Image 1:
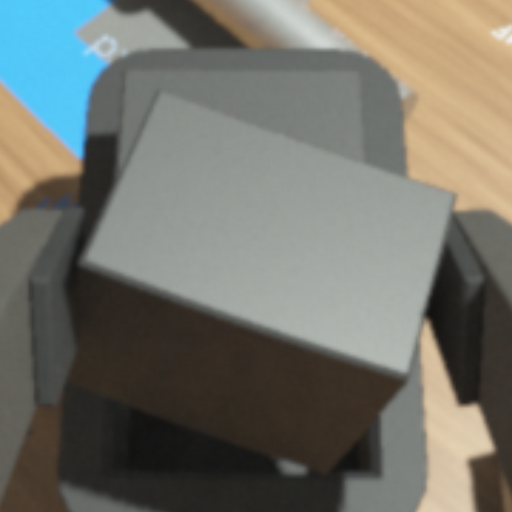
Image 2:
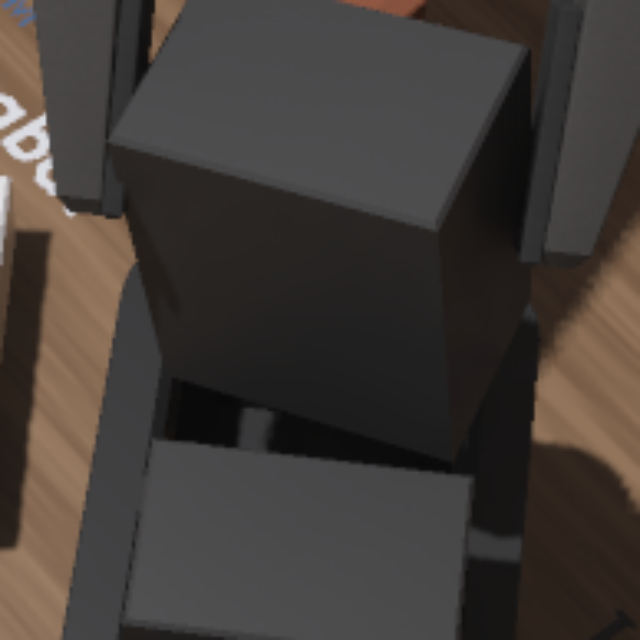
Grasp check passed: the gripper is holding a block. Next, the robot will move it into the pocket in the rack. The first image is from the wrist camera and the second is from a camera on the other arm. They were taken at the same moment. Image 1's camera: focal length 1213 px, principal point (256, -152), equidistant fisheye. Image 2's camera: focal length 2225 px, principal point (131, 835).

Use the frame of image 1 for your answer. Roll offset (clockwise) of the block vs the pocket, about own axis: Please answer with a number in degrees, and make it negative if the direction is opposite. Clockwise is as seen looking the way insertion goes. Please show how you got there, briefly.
Across its leading end, its midline runs from (103, 309) to (345, 396)
Matched to the pocket, that would run from (94, 344) to (349, 360)
So it's rolled about 18° clockwise
Final answer: +18
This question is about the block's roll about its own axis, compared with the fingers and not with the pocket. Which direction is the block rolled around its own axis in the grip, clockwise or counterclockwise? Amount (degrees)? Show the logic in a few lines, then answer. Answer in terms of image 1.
Across its leading end, its midline runs from (103, 309) to (345, 396)
Square in the fingers, that would run from (94, 344) to (349, 360)
So it's rolled about 18° clockwise
Final answer: 18 degrees clockwise
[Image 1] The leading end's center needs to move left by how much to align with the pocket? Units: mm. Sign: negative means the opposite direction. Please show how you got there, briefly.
Leading end at (223, 354), pocket at (241, 391)
Gap along the axis ≈ 13.6 mm
Pushed straight in, it lands at (226, 385)
Its miss has a component of 15.4 px left
Scale that way ≈ 7.04 px/mm
Offset = 15.4 / 7.04 = 2.2 mm
Final answer: -2.2
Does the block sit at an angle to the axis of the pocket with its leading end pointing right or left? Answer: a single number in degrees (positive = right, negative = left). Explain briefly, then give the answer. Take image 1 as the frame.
Leading end at (223, 354)
30 mm back along its center line: (261, 266)
If it were straight, that would be at (217, 266)
The difference has a component of 44.2 px right
At about 8.99 px/mm, that's 44.2 / 8.99 = 4.9 mm
Its top leans asin(4.9 / 30) = 9° that way, so its leading end points left
Final answer: -9
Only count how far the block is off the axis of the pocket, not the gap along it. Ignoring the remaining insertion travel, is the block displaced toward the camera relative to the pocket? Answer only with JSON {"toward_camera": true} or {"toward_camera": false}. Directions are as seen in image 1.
{"toward_camera": false}
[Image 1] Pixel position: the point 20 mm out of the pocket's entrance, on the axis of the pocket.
(240, 344)
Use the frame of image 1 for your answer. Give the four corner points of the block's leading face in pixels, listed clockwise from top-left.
(132, 241), (366, 325), (322, 470), (72, 380)
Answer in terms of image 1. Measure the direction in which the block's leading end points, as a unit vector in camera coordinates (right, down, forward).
[-0.16, 0.68, 0.71]
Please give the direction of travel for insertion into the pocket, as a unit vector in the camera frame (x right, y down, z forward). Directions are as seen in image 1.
[0.00, 0.69, 0.73]
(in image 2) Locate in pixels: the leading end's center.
(347, 339)
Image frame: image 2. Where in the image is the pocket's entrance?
(319, 399)
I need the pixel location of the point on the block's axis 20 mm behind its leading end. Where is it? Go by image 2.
(333, 225)
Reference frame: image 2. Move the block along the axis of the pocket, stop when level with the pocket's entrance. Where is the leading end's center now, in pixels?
(337, 407)
